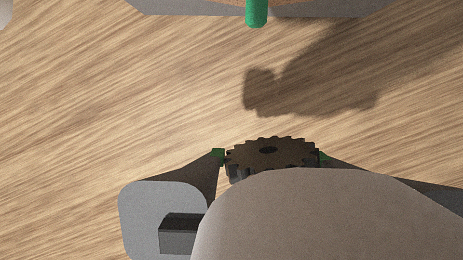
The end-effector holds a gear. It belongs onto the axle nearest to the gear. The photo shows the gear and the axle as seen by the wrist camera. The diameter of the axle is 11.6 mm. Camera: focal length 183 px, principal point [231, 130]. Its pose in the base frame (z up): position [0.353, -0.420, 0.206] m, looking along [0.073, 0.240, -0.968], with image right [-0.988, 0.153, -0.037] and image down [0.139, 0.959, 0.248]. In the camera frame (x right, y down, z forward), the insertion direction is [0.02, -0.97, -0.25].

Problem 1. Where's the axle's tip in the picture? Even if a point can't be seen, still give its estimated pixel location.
[255, 26]
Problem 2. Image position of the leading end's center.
[268, 149]
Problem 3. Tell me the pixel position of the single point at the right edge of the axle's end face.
[262, 26]
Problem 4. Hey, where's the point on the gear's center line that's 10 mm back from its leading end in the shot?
[270, 164]
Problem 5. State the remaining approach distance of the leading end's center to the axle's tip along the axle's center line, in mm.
69.5 mm
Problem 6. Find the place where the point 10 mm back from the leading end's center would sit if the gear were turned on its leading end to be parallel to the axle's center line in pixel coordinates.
[267, 164]
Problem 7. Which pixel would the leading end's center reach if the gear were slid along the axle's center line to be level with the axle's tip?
[277, 26]
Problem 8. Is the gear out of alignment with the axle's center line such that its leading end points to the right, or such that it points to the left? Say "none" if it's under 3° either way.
Left
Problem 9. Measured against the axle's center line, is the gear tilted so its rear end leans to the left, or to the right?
Right
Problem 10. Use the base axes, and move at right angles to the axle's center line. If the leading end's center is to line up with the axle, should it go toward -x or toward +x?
+x
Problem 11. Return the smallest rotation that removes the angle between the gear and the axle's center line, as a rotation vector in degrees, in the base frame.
[0, 0, -11]
